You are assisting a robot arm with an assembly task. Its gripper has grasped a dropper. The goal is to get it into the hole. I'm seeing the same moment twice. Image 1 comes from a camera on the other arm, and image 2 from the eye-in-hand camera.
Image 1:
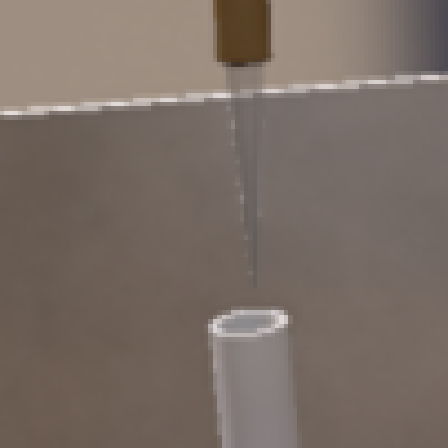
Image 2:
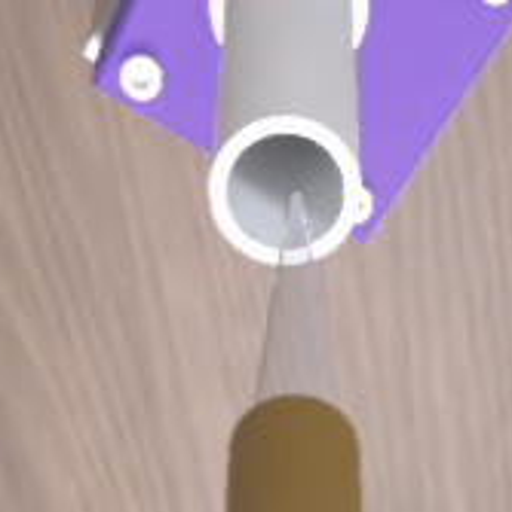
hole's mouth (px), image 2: (285, 193)

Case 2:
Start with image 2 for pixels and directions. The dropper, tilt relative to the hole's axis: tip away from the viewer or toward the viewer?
away

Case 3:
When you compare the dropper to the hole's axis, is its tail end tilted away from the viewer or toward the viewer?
toward
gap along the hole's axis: 8.8 mm
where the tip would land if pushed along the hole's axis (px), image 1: (258, 326)
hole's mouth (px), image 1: (248, 322)
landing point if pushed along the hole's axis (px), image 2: (296, 160)
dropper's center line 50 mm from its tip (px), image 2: (294, 451)
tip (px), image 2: (295, 199)

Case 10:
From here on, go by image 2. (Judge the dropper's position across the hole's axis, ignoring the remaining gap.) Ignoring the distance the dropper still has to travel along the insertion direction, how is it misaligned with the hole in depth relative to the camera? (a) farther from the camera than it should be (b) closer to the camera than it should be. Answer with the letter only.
b

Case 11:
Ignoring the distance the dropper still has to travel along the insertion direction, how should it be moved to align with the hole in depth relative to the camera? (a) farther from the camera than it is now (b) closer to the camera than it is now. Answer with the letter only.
a
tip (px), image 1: (254, 287)
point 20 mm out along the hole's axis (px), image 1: (240, 234)
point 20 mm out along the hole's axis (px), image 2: (283, 286)
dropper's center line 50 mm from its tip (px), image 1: (244, 59)

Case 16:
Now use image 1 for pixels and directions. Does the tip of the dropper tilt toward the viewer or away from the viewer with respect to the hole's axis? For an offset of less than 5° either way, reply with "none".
none

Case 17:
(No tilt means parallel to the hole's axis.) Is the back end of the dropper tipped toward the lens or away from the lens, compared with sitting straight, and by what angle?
Toward the lens, 2°

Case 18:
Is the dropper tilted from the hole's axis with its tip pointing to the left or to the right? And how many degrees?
left, 3°

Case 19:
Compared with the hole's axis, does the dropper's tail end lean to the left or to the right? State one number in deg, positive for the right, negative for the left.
3
